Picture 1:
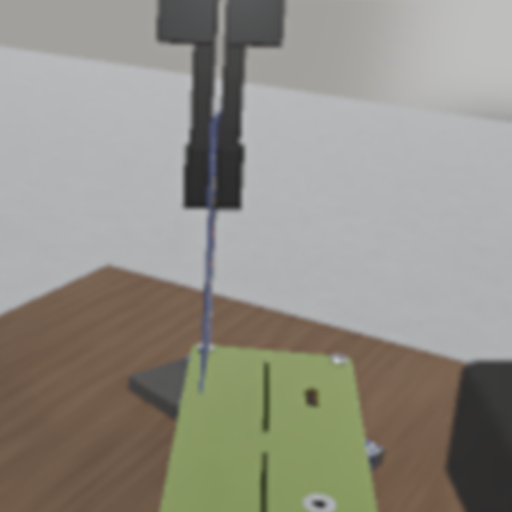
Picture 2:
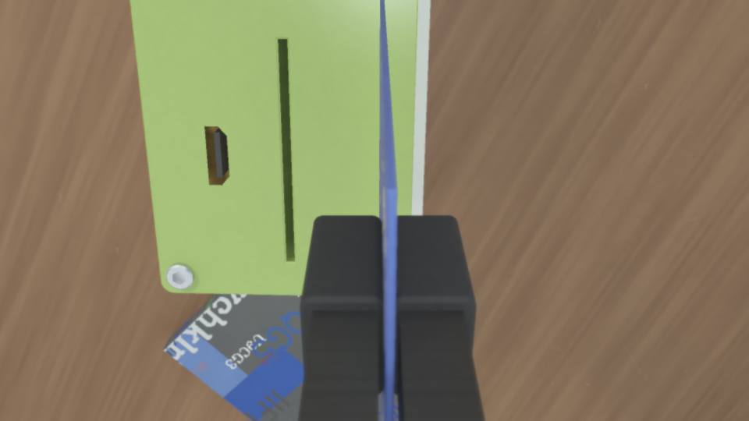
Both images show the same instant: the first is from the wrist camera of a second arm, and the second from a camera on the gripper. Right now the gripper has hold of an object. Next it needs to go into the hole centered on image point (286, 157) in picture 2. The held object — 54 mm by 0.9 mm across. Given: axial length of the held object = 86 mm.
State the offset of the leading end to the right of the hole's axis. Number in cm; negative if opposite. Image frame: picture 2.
1.8
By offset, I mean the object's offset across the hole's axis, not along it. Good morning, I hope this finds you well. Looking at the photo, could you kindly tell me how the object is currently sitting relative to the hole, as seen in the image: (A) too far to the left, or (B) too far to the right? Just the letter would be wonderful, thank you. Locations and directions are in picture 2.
B
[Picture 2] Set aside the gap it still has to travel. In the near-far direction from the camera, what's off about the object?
It's too near the camera.
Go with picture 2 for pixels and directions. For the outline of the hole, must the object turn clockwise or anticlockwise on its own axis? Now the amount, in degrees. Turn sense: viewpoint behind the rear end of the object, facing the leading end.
Clockwise, 0.5°
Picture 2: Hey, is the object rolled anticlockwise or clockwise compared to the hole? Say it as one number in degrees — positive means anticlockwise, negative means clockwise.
0.5
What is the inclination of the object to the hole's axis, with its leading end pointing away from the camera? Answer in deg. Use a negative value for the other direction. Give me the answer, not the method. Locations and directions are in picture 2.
-5.9
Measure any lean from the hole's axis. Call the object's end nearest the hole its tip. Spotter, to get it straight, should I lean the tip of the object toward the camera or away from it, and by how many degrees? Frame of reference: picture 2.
Away from the camera, 5.9°
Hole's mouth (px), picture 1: [266, 393]
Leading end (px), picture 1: [205, 366]
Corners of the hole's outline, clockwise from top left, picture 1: [264, 360], [269, 361], [268, 431], [262, 430]
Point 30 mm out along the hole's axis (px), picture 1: [274, 318]
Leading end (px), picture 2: [381, 129]
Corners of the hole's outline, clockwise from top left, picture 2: [277, 40], [287, 40], [294, 261], [286, 261]
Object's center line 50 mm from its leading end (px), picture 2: [384, 248]
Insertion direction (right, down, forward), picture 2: [0.02, -0.36, 0.93]
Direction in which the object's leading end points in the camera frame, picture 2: [0.00, -0.46, 0.89]
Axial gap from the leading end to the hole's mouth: 1.4 cm
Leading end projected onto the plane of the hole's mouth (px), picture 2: [382, 114]
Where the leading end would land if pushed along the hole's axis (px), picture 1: [202, 401]
